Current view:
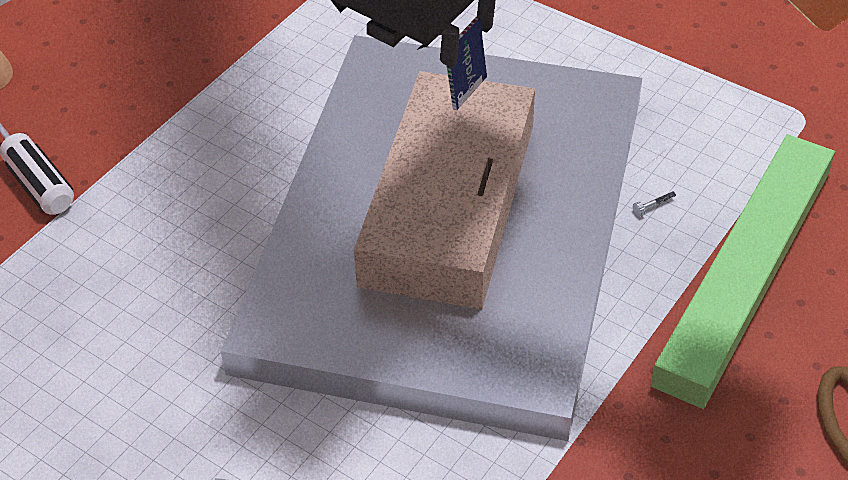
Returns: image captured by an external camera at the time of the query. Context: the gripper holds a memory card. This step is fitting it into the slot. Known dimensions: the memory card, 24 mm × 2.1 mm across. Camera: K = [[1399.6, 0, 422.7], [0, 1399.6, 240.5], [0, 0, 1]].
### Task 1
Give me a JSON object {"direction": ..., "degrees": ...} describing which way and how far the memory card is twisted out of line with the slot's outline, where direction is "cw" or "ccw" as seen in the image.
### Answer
{"direction": "cw", "degrees": 20}
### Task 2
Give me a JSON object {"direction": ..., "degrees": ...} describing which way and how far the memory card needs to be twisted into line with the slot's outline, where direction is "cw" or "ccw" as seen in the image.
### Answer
{"direction": "ccw", "degrees": 20}
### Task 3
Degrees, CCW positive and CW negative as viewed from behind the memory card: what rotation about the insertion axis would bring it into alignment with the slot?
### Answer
20°
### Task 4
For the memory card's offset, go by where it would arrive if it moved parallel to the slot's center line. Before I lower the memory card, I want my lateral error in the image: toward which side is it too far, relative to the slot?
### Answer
The left.
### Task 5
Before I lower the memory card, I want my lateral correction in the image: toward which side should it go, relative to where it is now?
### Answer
The right.
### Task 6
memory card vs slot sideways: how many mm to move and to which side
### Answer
7.4 mm, right
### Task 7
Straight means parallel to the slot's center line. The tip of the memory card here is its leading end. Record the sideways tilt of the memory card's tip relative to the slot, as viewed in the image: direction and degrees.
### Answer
Right, 6°
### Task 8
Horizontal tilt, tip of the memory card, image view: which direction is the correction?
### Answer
Left
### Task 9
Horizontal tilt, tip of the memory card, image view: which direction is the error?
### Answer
Right
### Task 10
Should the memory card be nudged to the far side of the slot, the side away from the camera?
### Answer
Yes
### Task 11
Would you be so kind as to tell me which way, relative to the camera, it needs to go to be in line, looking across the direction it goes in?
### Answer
Away from the camera
